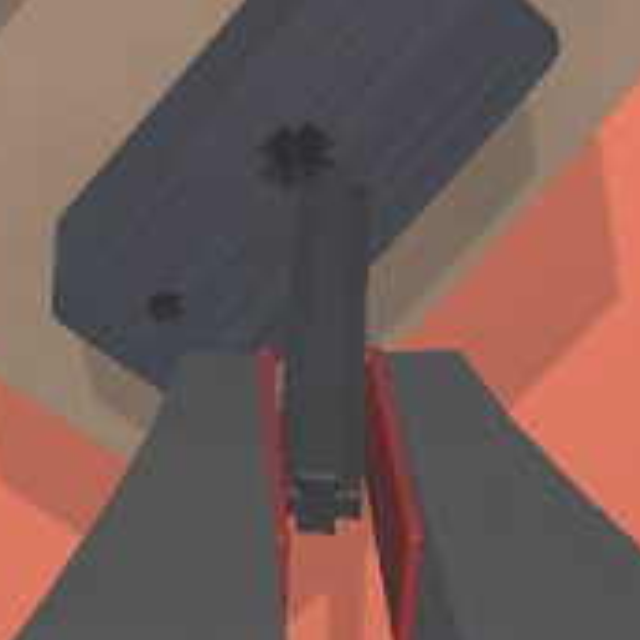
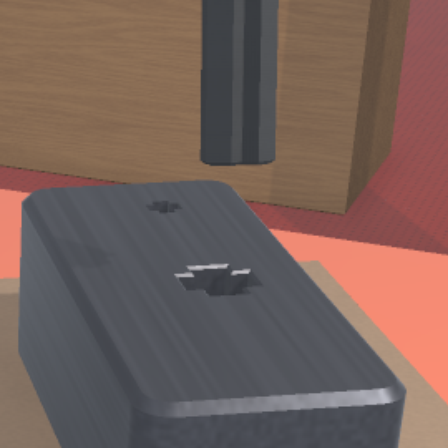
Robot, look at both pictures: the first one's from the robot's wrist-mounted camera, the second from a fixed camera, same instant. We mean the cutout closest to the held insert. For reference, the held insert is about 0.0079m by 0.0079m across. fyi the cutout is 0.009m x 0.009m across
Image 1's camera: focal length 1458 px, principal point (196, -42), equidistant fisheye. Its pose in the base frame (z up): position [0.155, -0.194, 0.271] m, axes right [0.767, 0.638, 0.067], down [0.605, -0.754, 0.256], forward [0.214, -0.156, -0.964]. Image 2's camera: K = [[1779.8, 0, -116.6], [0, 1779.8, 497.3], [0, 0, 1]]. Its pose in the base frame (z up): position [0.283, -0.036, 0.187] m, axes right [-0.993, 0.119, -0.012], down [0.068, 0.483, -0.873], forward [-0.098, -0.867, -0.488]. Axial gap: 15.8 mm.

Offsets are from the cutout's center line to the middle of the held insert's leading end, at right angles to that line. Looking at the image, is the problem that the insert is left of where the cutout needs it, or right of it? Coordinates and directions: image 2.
It's right of it.
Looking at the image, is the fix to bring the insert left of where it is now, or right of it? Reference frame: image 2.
The fix is to bring it left.
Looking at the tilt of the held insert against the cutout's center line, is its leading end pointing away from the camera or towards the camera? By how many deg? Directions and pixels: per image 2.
14 degrees towards
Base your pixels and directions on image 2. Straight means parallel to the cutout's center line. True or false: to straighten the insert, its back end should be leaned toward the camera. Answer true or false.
true
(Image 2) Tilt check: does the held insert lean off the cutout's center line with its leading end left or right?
right
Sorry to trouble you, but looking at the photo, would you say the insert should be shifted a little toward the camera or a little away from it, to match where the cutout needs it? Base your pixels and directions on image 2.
away
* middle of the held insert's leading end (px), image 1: (333, 192)
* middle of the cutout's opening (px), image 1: (297, 160)
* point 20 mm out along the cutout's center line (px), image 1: (321, 228)
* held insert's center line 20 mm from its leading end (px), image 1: (328, 303)
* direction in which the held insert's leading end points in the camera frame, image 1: [0.11, -0.44, 0.89]
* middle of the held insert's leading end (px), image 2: (237, 163)
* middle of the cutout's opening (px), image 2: (218, 279)
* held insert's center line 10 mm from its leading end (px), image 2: (238, 75)
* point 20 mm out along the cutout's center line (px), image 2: (232, 120)
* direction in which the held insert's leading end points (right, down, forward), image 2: [0.03, 0.97, 0.25]
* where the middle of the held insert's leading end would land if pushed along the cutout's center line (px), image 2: (226, 289)
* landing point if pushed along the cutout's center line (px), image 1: (313, 141)
